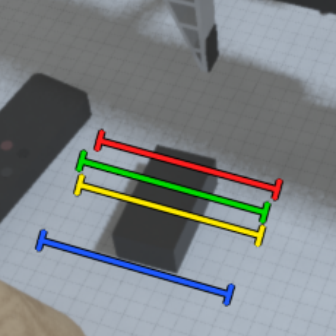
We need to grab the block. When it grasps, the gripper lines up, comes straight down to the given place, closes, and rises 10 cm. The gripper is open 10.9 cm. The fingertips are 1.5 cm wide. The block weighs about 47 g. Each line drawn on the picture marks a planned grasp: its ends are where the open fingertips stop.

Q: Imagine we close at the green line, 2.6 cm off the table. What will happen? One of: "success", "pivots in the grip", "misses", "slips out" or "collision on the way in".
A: misses
